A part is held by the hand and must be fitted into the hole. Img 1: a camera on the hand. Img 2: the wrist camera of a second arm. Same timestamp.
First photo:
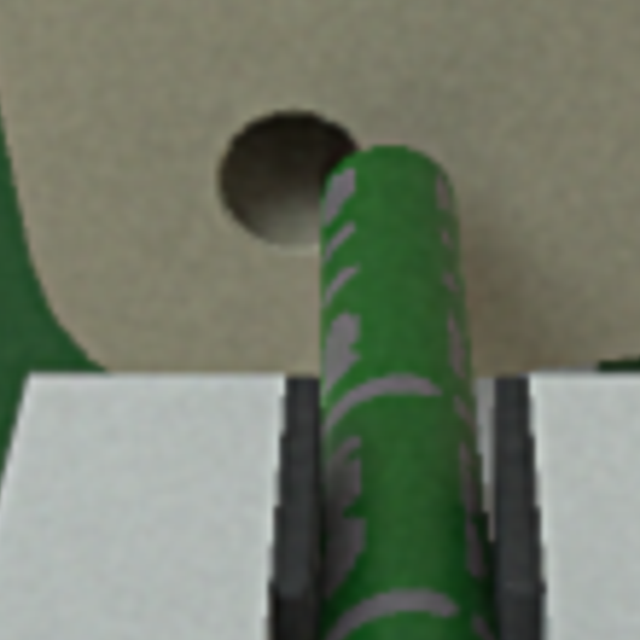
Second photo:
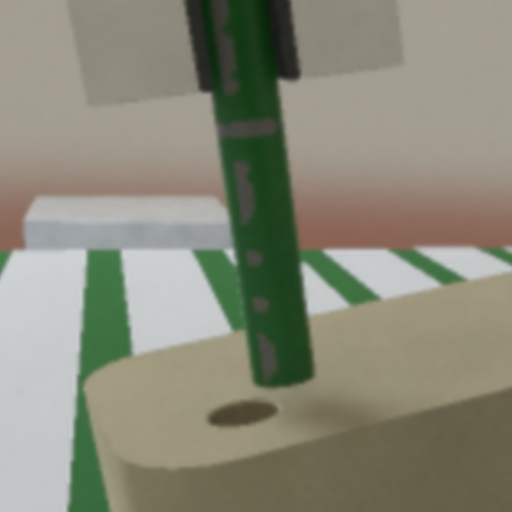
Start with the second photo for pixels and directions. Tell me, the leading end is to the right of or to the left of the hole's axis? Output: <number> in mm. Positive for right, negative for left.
4.5
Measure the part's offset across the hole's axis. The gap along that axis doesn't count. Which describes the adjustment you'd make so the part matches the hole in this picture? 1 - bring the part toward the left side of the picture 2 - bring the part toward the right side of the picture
1
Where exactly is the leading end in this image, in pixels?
(284, 377)
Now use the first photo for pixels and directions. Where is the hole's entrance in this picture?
(294, 182)
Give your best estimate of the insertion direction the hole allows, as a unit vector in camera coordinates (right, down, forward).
[0.00, -0.30, 0.95]
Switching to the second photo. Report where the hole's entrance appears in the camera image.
(243, 412)
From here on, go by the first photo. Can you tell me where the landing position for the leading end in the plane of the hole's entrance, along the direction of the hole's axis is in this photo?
(388, 183)
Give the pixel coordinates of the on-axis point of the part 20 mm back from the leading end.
(397, 402)
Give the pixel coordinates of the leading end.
(388, 208)
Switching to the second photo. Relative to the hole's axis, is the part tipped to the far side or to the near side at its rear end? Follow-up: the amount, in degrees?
1° to the far side
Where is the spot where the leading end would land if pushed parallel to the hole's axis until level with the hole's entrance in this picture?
(288, 404)
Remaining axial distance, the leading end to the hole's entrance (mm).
2.8 mm
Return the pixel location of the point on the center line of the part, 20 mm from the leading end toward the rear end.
(257, 177)
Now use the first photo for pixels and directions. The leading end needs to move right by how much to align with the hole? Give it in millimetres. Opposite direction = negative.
-4.5
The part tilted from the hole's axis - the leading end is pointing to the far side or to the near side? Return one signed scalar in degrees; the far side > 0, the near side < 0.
1
